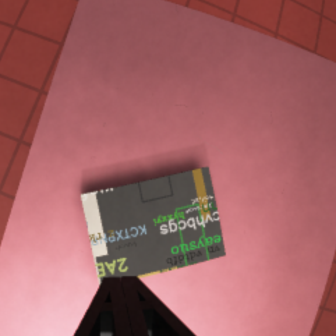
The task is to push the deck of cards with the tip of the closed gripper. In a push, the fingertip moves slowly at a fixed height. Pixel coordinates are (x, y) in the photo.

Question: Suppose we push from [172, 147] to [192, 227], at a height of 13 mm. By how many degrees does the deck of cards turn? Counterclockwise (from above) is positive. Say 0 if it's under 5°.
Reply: -40
